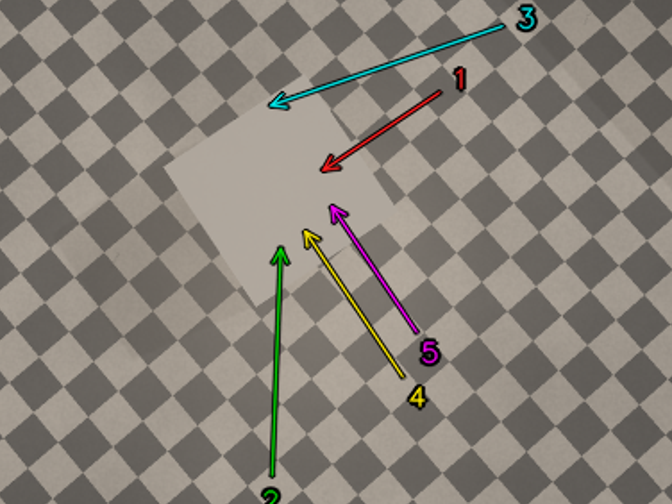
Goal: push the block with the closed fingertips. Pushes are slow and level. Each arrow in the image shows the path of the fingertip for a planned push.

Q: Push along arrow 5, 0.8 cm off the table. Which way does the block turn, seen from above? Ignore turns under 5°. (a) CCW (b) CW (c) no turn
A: a
